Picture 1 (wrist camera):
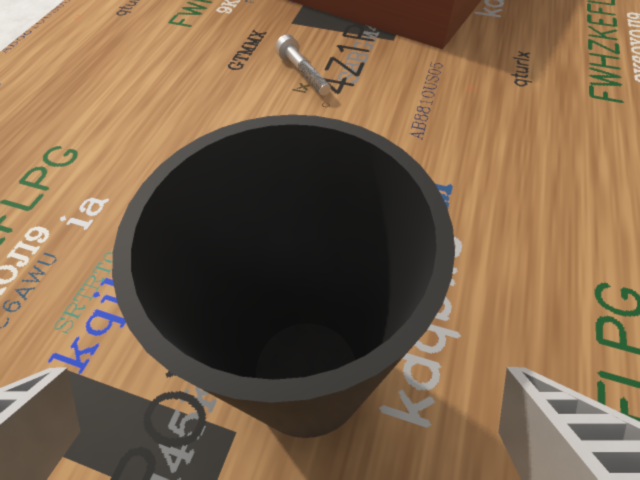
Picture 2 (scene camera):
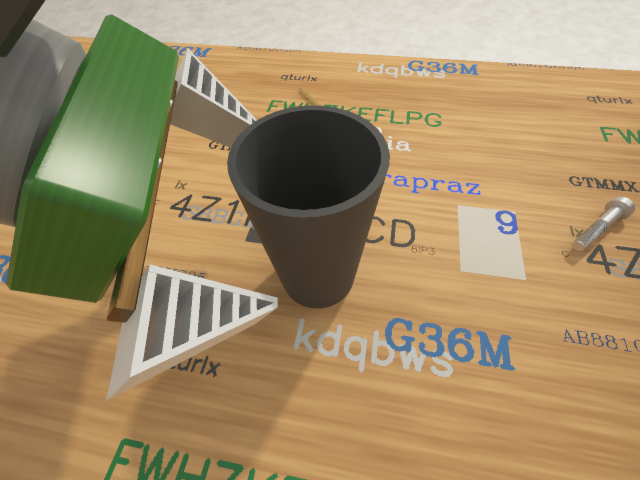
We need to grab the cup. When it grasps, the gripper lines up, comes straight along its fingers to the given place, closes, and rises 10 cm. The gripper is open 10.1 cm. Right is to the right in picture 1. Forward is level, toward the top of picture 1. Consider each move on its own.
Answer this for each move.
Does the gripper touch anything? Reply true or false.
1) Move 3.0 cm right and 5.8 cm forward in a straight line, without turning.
true
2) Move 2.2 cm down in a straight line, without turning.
false
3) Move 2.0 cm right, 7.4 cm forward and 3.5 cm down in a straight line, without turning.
true
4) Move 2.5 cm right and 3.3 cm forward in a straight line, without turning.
true
